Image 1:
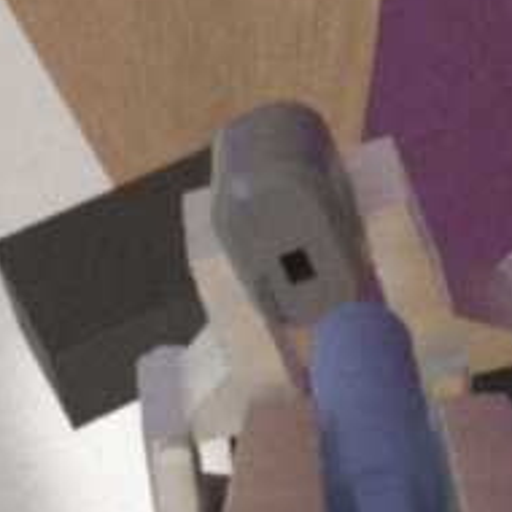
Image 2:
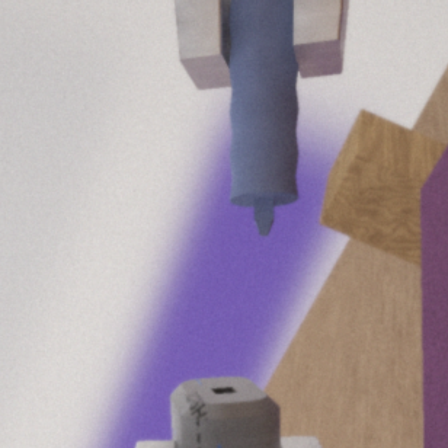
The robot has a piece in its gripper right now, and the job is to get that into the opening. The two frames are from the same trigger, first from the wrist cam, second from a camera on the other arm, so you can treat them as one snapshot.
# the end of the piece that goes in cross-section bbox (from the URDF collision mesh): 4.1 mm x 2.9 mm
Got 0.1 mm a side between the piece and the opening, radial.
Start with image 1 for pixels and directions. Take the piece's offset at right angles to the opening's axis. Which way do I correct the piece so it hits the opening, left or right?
left

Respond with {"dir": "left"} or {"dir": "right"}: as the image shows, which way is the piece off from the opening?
{"dir": "right"}

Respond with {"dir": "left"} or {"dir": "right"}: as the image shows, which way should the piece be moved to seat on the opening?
{"dir": "left"}

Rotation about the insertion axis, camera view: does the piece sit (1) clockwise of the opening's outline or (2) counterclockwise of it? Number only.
1

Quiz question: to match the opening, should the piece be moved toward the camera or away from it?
Away from it

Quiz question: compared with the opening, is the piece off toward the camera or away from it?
Toward it

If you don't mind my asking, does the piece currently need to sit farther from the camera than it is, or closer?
farther

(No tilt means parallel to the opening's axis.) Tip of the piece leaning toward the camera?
No

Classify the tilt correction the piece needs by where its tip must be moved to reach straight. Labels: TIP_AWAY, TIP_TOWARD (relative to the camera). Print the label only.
TIP_TOWARD

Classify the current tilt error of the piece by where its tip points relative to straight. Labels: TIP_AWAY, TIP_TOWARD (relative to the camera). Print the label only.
TIP_AWAY
